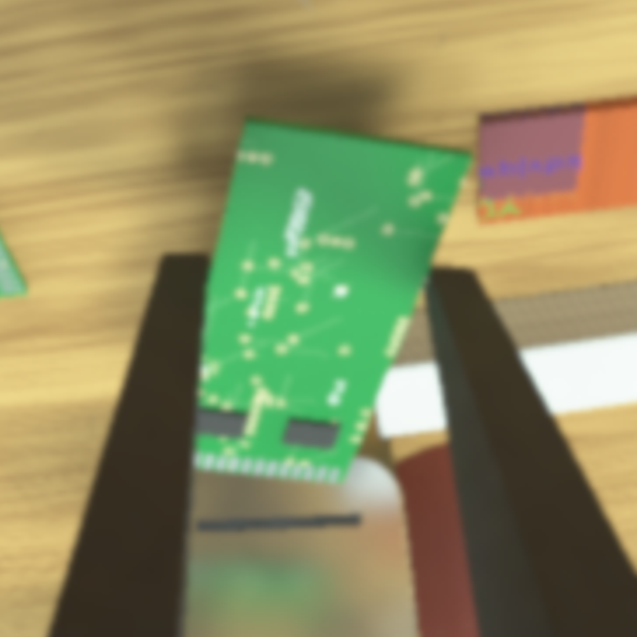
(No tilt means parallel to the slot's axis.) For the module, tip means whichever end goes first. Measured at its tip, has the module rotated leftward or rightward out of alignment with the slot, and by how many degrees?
Leftward, 6°
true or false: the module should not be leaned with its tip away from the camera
false
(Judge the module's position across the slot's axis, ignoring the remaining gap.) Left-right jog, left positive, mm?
-5.1 mm
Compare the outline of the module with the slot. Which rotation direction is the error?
Clockwise
